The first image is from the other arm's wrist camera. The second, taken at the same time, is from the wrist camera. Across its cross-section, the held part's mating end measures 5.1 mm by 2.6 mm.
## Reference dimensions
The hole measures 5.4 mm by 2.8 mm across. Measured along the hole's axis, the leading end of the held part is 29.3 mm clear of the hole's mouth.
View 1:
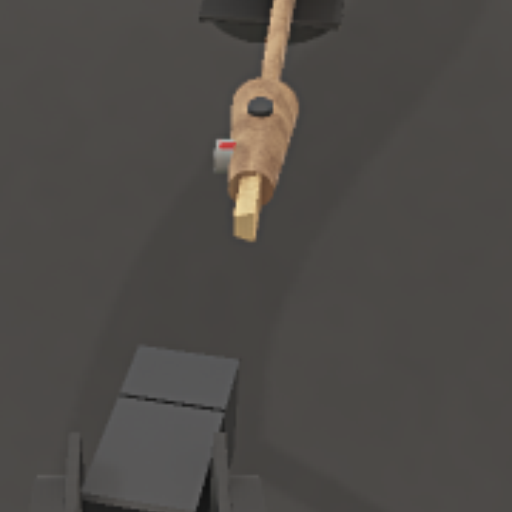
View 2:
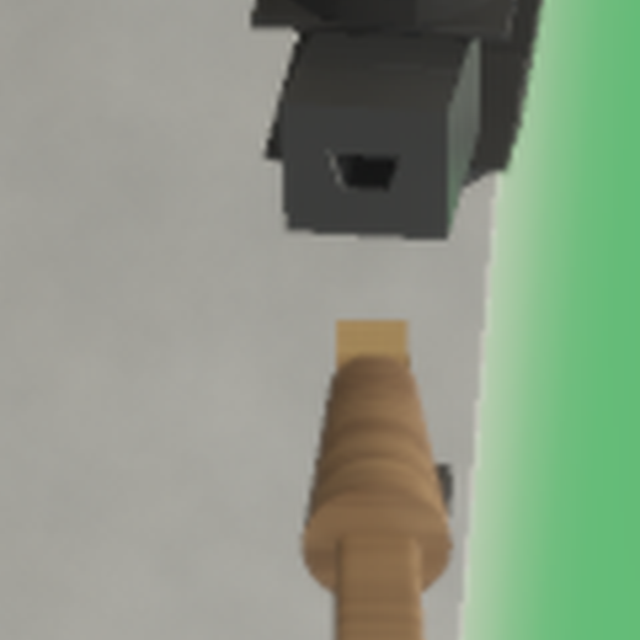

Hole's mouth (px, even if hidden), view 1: [187, 401]
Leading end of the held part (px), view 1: [244, 227]
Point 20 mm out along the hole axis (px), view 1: [221, 300]
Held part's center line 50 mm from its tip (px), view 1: [282, 11]
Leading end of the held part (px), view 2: [372, 334]
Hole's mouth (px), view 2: [364, 173]
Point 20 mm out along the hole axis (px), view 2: [323, 283]
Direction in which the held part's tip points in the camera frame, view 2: [-0.02, -0.69, 0.73]
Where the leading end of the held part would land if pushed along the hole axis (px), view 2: [426, 164]
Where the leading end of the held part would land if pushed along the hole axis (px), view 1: [197, 366]

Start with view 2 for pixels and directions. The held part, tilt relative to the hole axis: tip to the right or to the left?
Left

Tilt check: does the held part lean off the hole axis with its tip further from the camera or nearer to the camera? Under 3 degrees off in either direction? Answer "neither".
neither

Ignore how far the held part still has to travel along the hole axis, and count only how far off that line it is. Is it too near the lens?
Yes

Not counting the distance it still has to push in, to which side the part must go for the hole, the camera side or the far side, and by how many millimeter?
To the far side, 3 mm.

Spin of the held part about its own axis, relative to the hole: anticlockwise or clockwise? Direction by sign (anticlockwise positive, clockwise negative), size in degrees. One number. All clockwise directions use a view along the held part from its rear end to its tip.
-2
